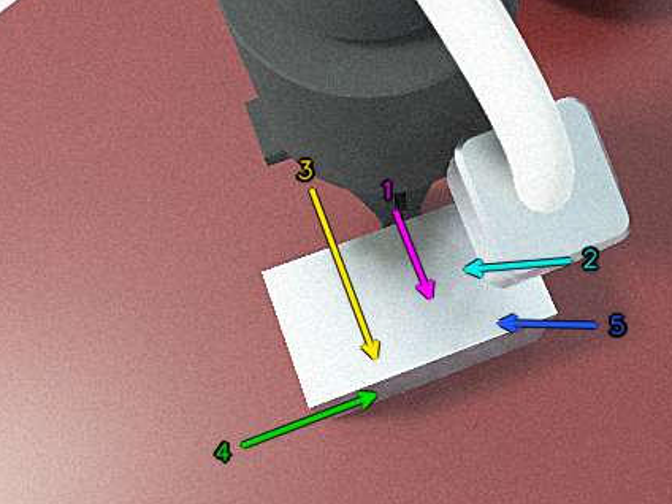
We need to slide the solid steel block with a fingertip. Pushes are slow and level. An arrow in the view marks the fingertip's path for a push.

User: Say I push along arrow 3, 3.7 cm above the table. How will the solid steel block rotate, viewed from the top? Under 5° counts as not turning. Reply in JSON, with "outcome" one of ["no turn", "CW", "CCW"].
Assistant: {"outcome": "CCW"}
